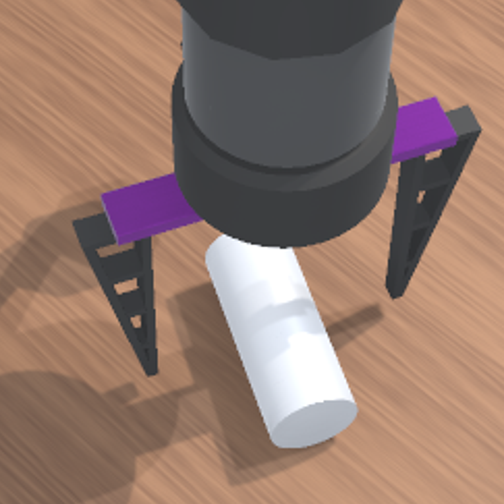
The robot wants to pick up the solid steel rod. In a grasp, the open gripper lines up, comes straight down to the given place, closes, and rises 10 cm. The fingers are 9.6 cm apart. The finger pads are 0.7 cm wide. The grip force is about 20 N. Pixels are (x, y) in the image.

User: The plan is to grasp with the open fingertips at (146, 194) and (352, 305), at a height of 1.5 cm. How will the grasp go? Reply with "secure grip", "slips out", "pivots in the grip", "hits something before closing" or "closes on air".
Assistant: slips out
